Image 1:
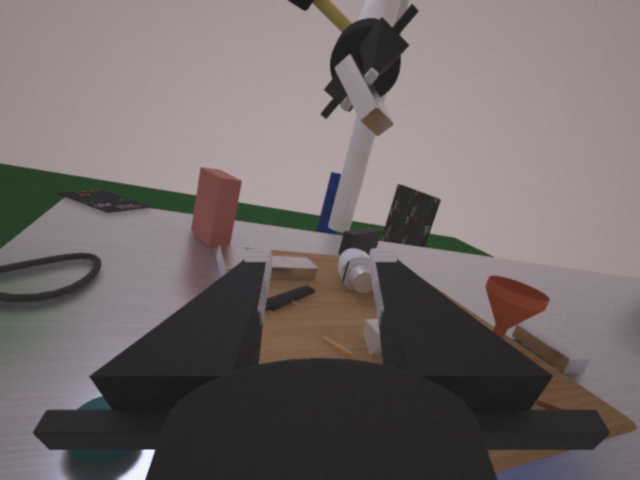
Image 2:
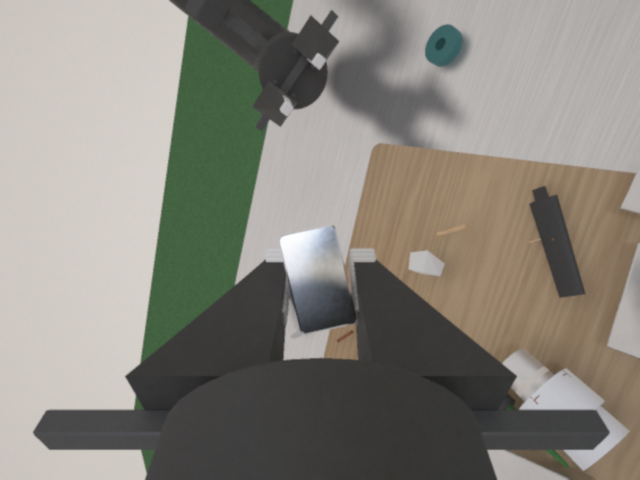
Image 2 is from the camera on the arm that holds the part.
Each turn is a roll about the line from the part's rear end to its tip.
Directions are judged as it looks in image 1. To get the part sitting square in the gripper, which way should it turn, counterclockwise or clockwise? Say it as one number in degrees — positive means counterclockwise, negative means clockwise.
13
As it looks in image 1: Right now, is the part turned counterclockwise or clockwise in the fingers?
Clockwise
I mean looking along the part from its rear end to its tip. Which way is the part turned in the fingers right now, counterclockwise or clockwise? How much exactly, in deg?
13 degrees counterclockwise
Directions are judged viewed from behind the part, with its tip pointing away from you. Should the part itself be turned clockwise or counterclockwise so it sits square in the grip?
Clockwise
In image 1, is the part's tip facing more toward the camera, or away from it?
Toward
